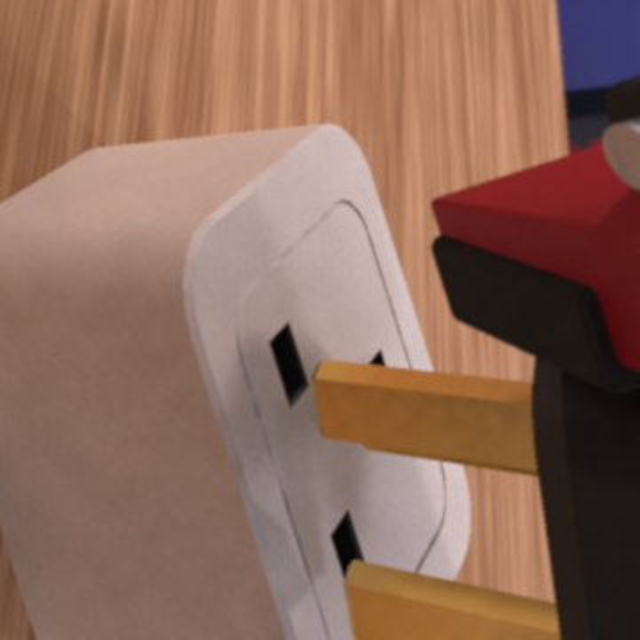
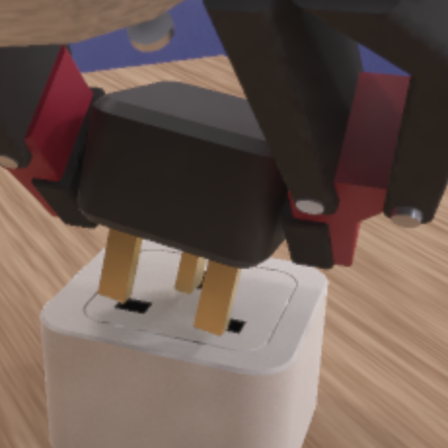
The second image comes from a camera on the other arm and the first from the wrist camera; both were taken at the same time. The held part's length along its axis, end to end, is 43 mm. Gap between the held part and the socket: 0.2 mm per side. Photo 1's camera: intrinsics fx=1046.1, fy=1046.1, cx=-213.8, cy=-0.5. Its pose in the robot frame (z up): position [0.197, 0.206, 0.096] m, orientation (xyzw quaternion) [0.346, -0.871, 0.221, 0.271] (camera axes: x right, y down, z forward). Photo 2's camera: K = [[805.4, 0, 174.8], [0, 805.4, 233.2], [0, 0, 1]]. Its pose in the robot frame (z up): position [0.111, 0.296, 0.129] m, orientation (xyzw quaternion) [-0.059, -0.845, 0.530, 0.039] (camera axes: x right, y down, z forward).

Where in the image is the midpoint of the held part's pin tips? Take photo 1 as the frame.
[351, 448]
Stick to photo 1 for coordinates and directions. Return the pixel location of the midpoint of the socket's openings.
[351, 417]
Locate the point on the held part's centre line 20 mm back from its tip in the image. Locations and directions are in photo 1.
[582, 485]
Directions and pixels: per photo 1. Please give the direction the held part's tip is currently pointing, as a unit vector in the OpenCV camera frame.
[-0.77, 0.09, 0.63]
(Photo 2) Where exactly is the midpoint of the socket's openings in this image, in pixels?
[193, 294]
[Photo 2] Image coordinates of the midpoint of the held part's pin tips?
[176, 298]
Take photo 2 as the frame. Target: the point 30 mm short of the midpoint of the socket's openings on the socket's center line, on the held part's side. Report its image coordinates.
[195, 173]
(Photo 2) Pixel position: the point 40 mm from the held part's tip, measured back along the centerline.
[214, 123]
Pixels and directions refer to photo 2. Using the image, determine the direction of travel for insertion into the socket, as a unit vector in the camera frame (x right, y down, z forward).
[0.00, 0.90, 0.43]
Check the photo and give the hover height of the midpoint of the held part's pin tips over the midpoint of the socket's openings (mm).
3.3 mm
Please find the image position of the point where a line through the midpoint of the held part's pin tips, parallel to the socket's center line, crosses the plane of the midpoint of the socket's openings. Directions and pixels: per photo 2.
[176, 311]
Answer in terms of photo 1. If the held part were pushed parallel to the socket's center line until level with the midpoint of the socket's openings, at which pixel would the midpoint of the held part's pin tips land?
[320, 445]
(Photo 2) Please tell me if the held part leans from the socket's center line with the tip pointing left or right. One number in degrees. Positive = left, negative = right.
11
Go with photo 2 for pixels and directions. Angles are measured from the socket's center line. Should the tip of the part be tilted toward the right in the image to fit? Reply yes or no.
yes
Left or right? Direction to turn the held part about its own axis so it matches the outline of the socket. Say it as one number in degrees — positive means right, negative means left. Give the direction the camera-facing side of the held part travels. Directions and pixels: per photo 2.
0
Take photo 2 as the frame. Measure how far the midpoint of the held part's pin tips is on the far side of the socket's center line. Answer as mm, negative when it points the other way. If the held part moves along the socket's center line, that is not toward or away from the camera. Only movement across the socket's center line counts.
-7.5
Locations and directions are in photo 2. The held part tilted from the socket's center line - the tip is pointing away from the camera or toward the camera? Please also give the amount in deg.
Toward, 6°
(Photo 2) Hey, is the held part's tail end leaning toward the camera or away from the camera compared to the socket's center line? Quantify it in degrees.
Away, 6°
